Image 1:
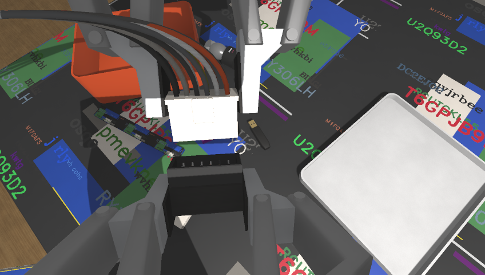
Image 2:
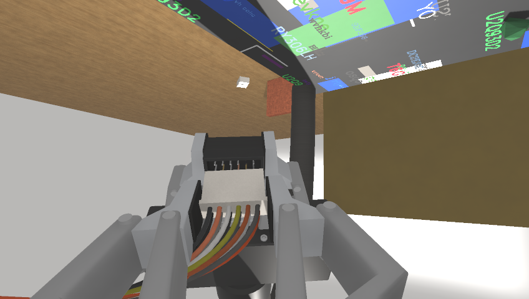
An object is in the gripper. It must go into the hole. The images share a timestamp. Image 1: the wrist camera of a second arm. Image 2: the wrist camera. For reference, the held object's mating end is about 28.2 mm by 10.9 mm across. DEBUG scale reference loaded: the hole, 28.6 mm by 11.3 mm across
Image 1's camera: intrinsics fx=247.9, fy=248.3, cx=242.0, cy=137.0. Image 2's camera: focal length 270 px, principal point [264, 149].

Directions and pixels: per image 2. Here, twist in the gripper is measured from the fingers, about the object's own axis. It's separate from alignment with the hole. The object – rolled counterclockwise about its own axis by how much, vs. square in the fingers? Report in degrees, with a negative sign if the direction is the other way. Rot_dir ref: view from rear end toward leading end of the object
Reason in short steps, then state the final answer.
Across its leading end, its midline runs from [206, 178] to [263, 175]
Square in the fingers, that would run from [206, 178] to [263, 175]
So it's rolled about 0°
Answer: 0

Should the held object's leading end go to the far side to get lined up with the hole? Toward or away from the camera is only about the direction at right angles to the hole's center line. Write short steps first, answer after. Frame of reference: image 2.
Image 2: leading end at [235, 176], hole at [234, 169]
Image 1: leading end at [206, 134], hole at [205, 160]
Let g be the gap along the axis, d the offset away from image 2's camera, and s the offset to the right in image 2
s ≈ 0.6 mm
In image 2 it looks 3.8 mm out along the axis: 0.58 g + 0.81 d = 3.8
In image 1 it looks 11.8 mm out along the axis: 0.93 g - 0.36 d - 0.06 s = 11.8
Solving: g = 11.4 mm, d = -3.5 mm
Answer: Yes

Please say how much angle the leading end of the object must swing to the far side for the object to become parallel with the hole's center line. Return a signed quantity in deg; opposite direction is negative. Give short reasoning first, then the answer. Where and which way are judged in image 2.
Leading end at [235, 176]
10 mm back along its center line: [234, 192]
If it were straight, that would be at [234, 189]
The difference has a component of 3.2 px to the far side
At about 1.64 px/mm, that's 3.2 / 1.64 = 2.0 mm
Its rear end leans asin(2.0 / 10) = 12° that way, so its leading end points to the near side
Answer: +12
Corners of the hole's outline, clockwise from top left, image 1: [176, 157], [235, 154], [237, 163], [171, 167]
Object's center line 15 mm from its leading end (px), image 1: [203, 103]
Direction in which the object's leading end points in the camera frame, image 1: [0.01, 0.88, 0.47]
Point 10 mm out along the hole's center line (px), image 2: [233, 180]
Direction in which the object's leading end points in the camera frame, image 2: [-0.06, -0.68, 0.73]
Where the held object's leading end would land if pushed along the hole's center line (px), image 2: [235, 164]
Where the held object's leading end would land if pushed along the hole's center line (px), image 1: [208, 157]
